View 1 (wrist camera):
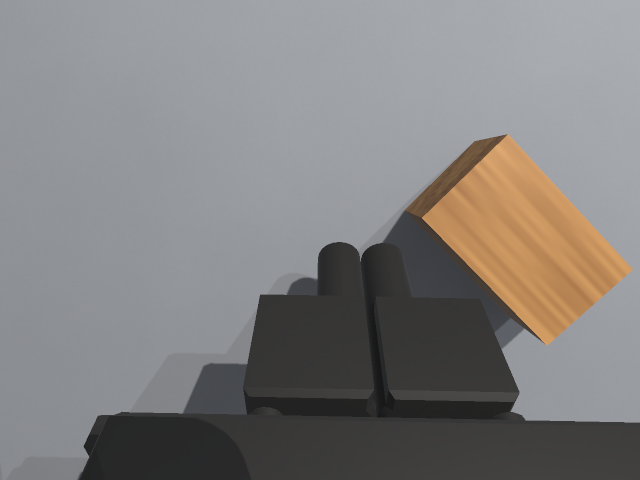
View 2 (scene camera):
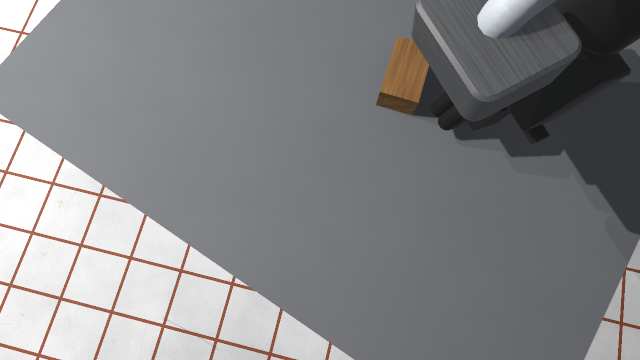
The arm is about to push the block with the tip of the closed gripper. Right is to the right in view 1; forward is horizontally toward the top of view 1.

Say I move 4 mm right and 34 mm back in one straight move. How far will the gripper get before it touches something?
All the way
